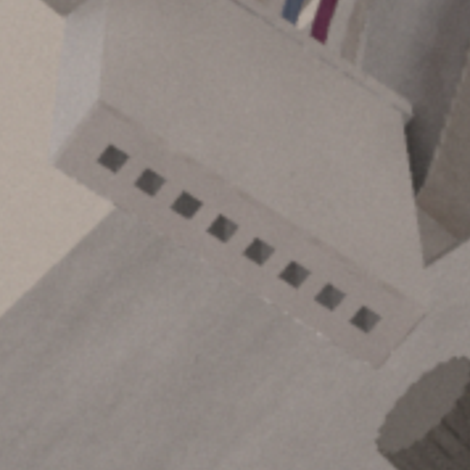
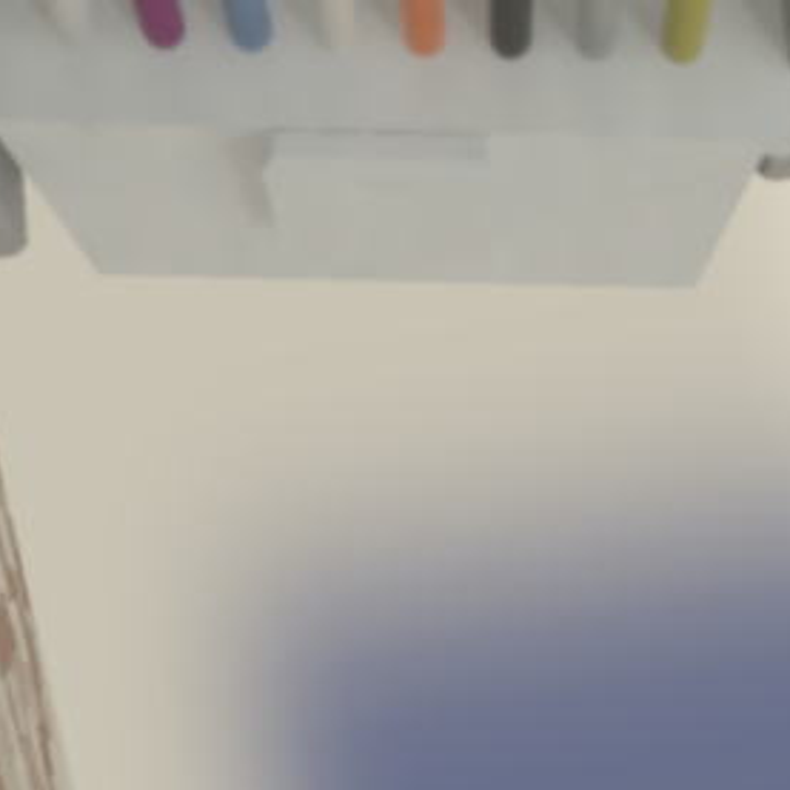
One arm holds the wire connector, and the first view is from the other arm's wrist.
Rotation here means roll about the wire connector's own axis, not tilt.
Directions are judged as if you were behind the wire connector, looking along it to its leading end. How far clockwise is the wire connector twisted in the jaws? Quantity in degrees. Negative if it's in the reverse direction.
7
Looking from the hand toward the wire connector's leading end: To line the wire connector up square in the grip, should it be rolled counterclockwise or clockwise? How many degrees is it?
7° counterclockwise
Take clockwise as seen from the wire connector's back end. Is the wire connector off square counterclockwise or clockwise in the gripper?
clockwise
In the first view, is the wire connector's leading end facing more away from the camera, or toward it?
toward
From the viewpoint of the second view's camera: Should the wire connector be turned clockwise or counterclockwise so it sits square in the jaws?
counterclockwise
